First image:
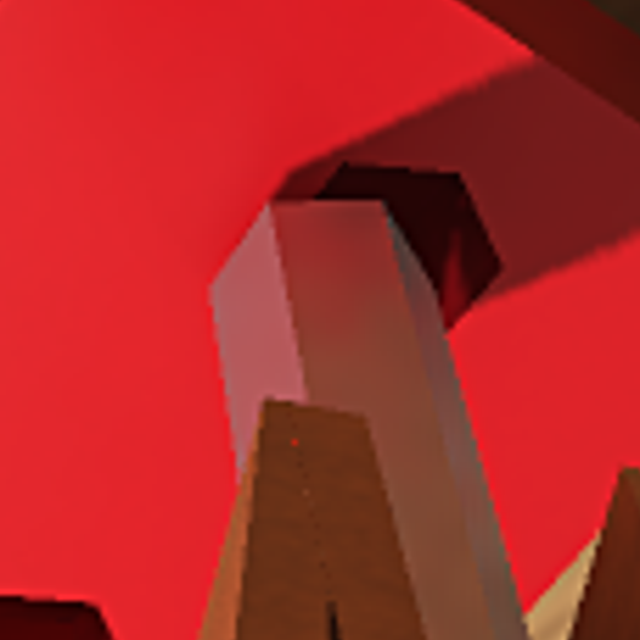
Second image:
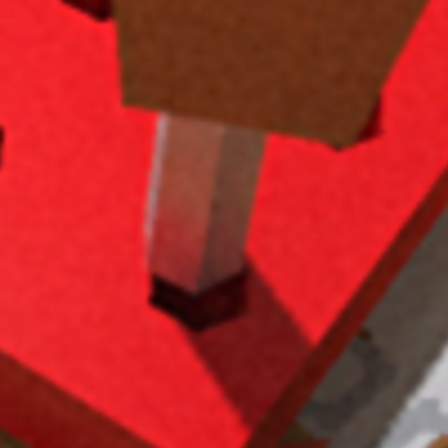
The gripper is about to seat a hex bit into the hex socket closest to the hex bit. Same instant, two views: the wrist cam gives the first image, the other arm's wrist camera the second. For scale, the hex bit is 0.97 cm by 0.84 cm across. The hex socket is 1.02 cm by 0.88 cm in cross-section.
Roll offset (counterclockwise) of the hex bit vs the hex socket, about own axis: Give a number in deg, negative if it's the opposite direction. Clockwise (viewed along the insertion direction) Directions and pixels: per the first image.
5
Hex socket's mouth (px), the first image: [388, 257]
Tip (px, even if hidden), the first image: [320, 281]
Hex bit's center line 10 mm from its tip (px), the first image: [346, 402]
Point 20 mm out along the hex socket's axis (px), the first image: [438, 502]
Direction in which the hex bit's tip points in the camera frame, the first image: [-0.02, -0.33, 0.95]
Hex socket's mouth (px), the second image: [198, 286]
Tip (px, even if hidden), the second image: [191, 251]
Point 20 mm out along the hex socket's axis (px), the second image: [226, 149]
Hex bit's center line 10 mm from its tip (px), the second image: [202, 187]
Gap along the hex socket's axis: 1.1 mm
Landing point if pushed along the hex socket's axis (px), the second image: [190, 258]
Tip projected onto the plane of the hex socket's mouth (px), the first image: [318, 268]
